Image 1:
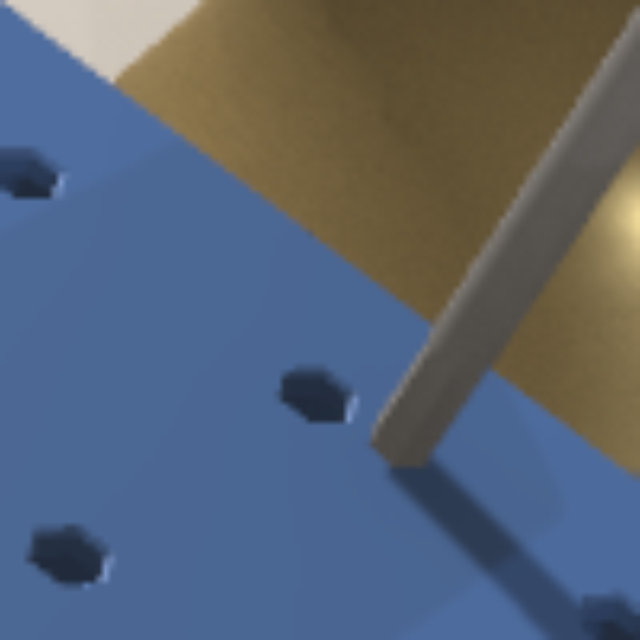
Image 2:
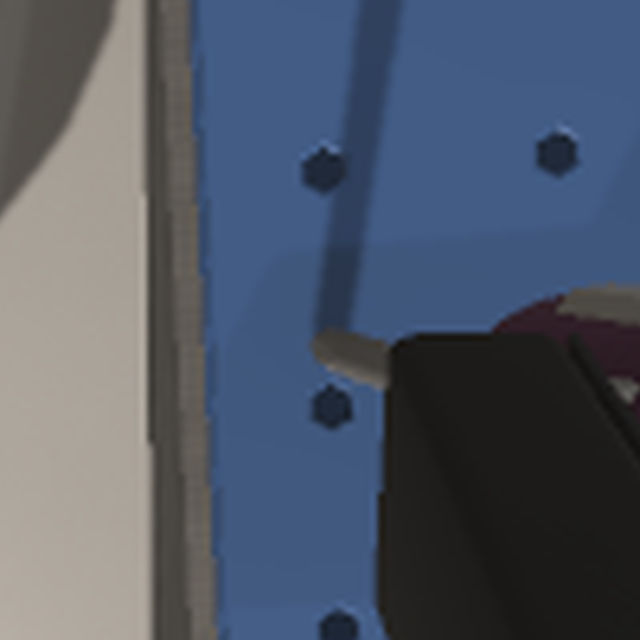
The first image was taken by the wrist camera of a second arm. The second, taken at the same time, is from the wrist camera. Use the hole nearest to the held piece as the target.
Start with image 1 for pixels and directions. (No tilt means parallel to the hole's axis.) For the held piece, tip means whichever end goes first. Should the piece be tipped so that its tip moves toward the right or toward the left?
Its tip should move toward the right.
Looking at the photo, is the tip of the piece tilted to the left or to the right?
To the left.
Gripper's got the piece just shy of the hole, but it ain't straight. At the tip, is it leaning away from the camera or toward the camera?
Away
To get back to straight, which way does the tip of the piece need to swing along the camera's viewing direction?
Toward the camera
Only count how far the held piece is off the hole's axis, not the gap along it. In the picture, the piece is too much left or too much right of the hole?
Too much right
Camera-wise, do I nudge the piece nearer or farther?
farther
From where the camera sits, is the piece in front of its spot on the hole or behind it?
in front
